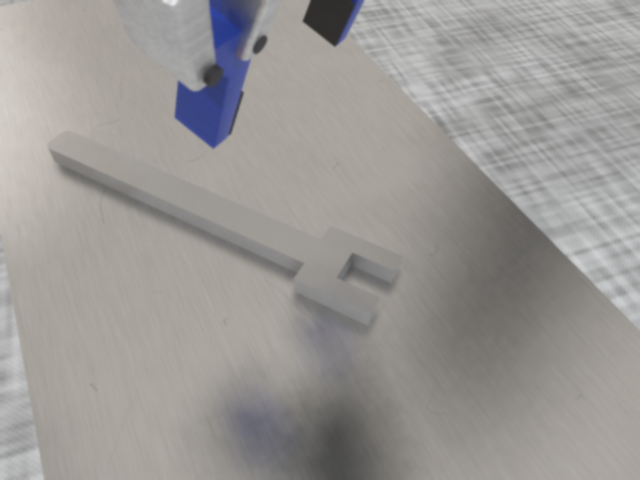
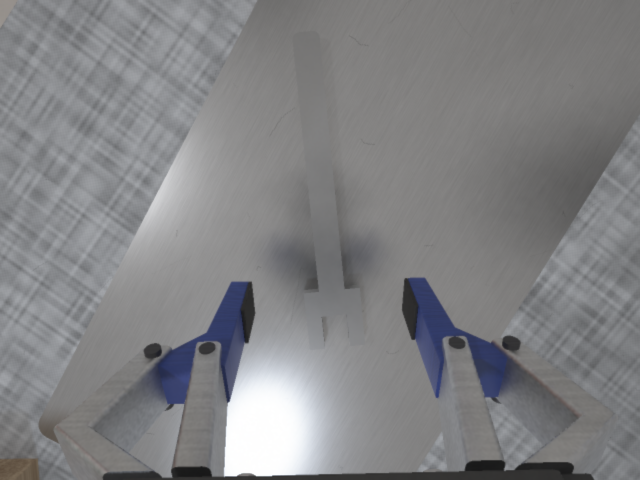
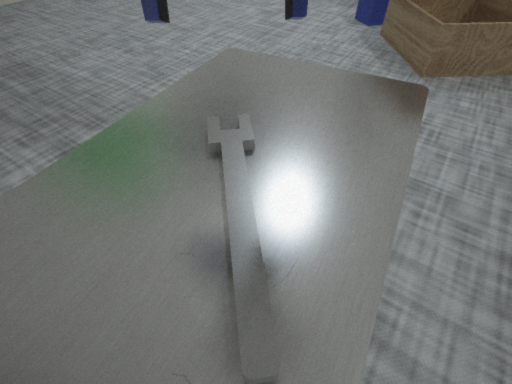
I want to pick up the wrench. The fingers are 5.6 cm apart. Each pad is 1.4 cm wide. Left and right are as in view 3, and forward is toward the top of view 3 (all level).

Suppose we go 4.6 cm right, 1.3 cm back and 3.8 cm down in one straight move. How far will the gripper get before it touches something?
All the way
